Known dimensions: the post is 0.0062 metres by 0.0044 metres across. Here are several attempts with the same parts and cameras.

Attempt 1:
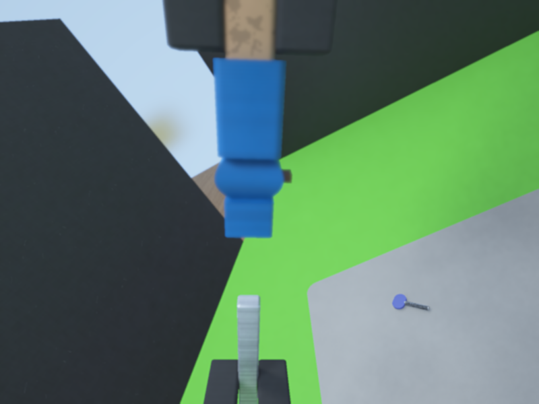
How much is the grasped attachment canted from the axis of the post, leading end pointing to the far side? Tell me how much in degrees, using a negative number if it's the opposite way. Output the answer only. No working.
0
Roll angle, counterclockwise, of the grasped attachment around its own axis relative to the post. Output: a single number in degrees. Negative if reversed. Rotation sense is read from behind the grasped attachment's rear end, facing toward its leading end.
0
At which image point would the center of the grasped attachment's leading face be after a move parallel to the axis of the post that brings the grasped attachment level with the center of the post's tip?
x=248, y=299

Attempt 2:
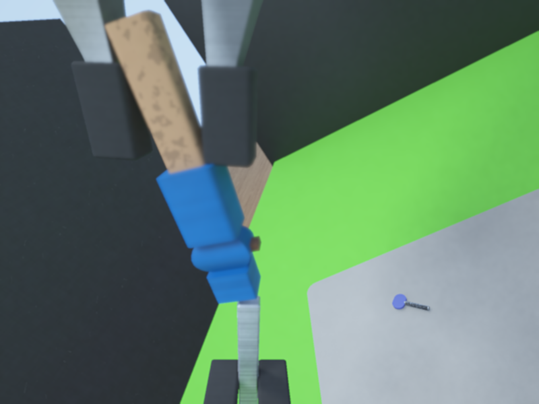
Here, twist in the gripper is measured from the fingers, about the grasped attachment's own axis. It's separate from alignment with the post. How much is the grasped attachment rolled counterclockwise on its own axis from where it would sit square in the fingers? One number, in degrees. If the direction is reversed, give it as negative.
1
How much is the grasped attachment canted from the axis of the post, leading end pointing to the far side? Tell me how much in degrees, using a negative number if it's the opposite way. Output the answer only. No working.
-1
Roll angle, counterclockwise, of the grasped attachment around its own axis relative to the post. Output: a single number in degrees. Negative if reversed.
-7
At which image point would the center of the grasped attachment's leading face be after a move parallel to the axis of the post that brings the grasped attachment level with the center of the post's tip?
x=240, y=301

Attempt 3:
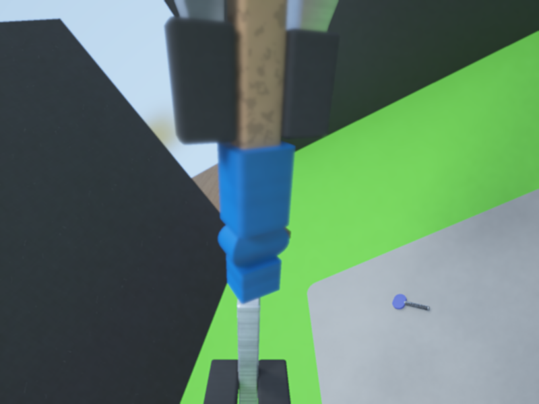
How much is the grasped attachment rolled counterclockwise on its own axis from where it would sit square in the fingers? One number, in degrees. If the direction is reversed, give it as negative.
8
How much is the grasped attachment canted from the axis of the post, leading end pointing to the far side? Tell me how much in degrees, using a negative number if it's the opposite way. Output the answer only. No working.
0
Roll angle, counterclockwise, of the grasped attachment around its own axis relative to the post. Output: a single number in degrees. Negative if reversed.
29
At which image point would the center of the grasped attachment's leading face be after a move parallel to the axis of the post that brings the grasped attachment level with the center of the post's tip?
x=252, y=311

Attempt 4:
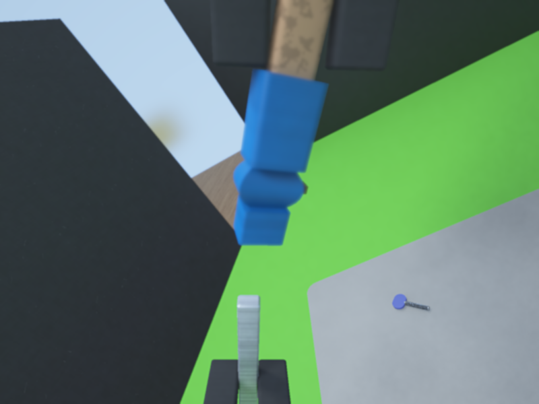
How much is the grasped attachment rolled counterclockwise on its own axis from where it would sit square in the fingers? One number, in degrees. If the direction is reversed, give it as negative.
14
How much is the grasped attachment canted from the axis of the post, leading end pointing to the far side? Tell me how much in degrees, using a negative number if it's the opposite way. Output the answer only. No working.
0
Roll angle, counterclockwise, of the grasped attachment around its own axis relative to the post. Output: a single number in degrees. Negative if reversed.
14
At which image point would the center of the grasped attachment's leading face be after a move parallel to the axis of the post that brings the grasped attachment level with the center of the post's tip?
x=255, y=300

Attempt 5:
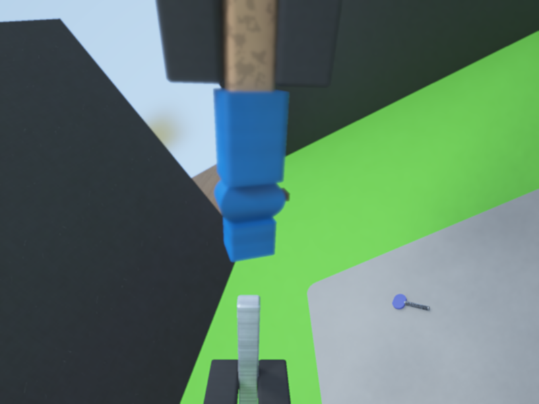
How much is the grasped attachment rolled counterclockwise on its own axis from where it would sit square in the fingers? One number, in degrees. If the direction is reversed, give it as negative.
17
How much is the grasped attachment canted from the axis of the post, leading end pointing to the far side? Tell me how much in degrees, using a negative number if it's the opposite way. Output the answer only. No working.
0
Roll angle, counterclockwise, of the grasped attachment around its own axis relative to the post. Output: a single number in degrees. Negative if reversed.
17
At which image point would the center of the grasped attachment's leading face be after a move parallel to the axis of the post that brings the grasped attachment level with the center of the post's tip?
x=248, y=303

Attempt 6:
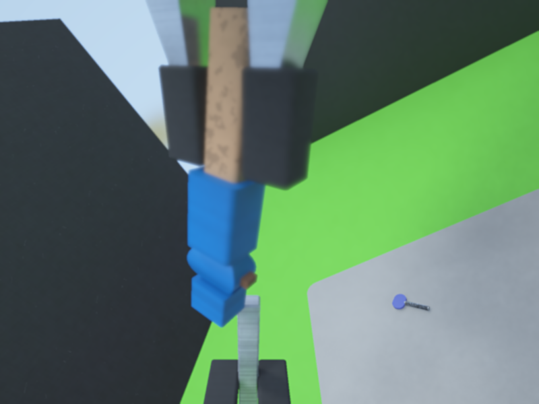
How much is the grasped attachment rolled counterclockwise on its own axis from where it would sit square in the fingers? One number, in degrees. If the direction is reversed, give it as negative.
0
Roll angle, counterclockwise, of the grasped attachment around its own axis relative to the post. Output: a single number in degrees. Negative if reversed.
-36
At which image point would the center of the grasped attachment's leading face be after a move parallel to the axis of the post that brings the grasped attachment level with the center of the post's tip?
x=218, y=314

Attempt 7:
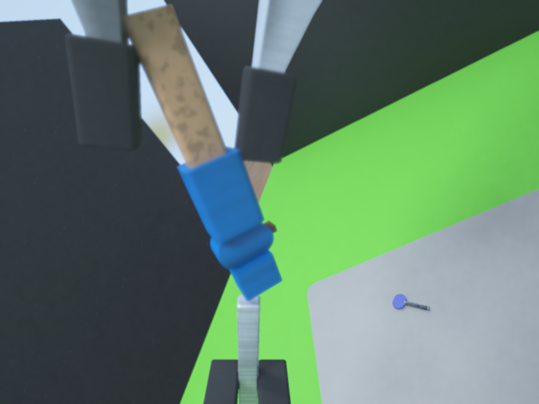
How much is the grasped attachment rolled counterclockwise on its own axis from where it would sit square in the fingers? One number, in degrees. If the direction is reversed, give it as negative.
11
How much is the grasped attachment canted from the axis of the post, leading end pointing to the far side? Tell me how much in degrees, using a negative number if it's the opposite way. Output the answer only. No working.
-1
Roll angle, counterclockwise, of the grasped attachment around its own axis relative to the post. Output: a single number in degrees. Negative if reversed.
25
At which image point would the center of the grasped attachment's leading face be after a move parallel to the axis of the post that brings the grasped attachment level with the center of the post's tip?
x=258, y=299

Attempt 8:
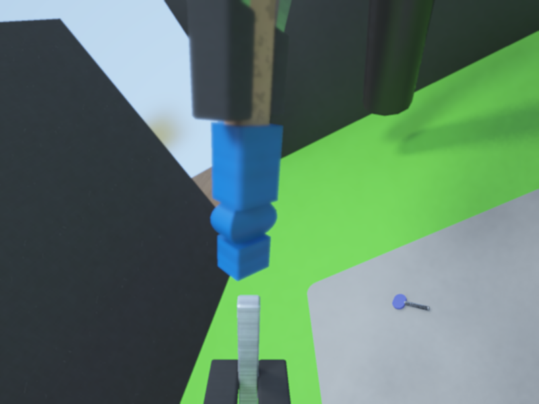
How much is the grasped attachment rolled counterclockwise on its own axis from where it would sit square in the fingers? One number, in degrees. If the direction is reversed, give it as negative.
-27
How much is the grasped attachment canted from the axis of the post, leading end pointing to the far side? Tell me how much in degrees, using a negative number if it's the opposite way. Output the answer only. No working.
-5
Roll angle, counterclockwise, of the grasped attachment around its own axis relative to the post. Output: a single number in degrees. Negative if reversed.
41
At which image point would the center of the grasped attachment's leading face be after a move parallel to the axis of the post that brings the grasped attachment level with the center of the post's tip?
x=243, y=298
